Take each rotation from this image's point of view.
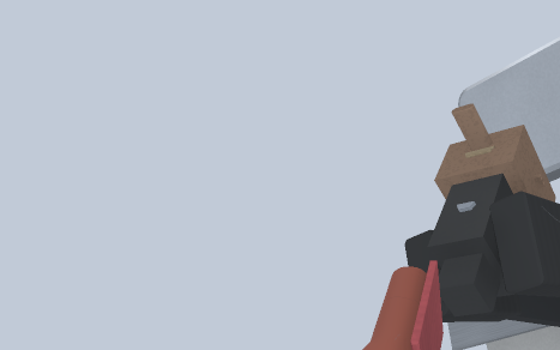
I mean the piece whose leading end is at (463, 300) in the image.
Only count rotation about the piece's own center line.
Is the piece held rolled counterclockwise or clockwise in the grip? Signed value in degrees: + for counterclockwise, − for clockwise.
-12
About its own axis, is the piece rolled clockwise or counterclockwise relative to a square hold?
Clockwise
